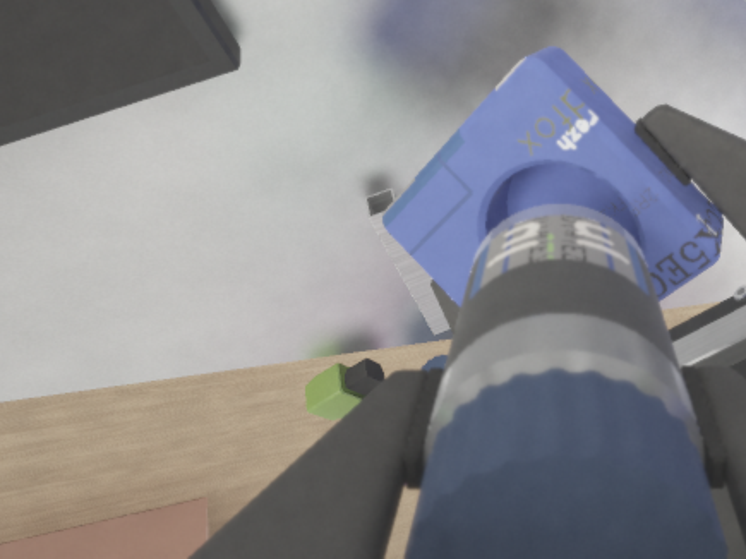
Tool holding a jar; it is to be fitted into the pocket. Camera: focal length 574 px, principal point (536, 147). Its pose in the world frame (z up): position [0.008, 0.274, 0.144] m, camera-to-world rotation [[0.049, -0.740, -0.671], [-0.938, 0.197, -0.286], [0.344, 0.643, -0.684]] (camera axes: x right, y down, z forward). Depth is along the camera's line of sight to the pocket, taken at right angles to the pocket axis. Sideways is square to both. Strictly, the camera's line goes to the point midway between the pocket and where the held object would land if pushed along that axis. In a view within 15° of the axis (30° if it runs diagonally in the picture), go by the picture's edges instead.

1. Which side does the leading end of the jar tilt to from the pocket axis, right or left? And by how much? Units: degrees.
left, 15.5°
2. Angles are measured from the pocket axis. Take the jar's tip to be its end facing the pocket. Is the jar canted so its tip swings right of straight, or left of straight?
Left
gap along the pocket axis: 12.5 mm
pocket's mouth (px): (557, 243)
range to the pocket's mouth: 12.9 cm
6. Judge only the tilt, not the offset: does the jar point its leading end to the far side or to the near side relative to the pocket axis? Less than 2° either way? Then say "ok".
far side
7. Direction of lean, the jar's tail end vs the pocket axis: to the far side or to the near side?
near side
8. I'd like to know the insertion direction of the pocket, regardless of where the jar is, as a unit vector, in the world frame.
[-0.35, -0.63, -0.69]
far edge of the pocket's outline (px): (523, 298)
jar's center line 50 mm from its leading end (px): (564, 505)
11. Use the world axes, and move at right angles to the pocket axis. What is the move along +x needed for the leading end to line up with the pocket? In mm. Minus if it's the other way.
0.4
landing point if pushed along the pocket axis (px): (576, 251)
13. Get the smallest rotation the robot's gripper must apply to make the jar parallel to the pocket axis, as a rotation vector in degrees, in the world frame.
[-17, 0, 8]
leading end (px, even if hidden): (559, 280)
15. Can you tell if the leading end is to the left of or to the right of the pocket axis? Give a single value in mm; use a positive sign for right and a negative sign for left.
4.4
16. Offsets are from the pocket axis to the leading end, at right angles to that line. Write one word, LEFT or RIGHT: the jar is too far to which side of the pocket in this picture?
RIGHT
